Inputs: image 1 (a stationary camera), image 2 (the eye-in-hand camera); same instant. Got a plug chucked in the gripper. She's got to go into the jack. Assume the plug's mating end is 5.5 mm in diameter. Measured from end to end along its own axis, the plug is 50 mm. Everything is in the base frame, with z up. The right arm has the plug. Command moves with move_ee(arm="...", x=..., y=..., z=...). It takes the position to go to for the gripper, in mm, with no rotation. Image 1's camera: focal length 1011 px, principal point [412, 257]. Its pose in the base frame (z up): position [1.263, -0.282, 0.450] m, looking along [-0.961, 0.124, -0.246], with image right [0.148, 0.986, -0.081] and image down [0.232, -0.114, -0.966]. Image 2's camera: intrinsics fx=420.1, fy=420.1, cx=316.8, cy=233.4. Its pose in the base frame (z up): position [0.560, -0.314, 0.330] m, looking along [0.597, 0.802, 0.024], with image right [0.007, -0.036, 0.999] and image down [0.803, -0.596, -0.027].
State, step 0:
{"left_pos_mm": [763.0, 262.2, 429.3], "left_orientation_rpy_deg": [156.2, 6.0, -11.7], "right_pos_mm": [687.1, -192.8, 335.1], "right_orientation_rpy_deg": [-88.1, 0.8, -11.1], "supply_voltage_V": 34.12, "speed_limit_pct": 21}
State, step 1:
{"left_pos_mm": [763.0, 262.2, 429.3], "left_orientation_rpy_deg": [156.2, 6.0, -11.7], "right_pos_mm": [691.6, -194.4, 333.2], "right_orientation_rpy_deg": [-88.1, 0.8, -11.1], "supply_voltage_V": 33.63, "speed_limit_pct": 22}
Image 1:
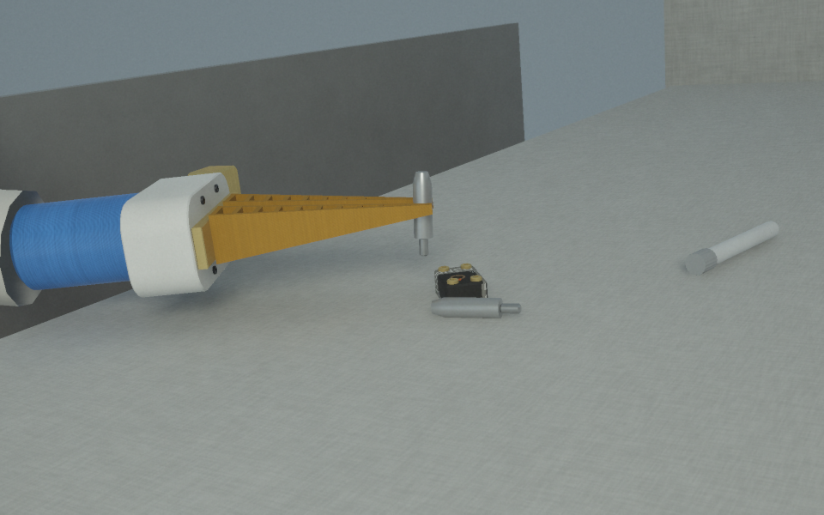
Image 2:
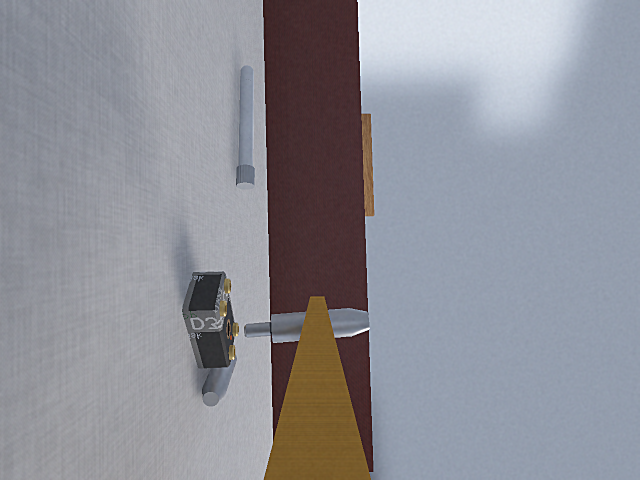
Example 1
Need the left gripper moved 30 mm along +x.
move_ee(arm="left", x=793.0, y=262.2, z=429.3)
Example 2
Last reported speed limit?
22%
